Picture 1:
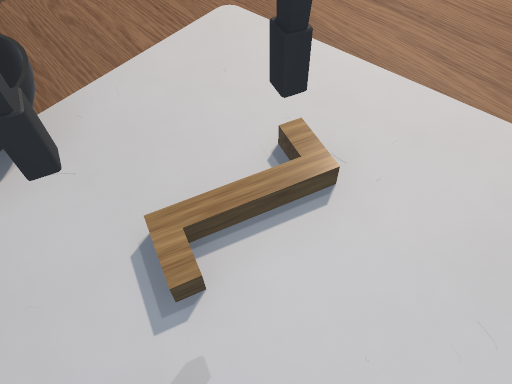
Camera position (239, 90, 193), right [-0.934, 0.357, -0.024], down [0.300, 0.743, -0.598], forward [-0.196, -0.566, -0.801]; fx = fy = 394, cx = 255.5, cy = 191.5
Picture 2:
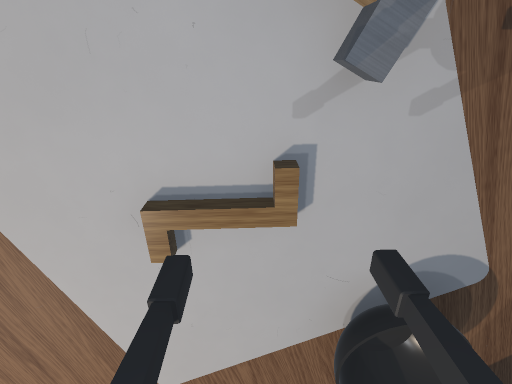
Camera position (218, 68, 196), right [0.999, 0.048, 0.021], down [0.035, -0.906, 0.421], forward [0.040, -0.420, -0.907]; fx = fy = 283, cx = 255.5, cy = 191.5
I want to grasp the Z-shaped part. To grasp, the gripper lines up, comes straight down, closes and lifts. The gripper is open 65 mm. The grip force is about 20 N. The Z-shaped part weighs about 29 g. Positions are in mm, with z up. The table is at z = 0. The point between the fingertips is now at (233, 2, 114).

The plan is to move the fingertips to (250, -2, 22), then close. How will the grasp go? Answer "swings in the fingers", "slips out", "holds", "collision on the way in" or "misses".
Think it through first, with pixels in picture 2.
Open fingertips: (243, 179) and (340, 177)
Their height above the table: 22 mm
Way in: clear.
Between the pads: nothing. They close 5 mm short of it.
Answer: misses

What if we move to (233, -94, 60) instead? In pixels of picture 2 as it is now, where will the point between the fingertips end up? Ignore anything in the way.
(261, 324)

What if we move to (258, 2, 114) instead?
(350, 265)
